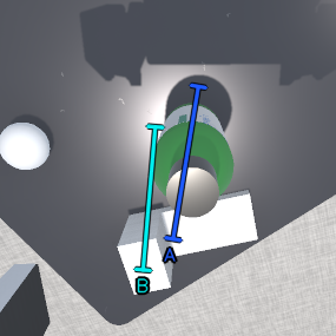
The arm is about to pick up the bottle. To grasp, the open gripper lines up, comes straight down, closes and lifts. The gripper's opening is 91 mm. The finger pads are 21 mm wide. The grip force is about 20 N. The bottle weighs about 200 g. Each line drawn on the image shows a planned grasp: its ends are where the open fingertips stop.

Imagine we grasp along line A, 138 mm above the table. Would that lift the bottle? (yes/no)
yes
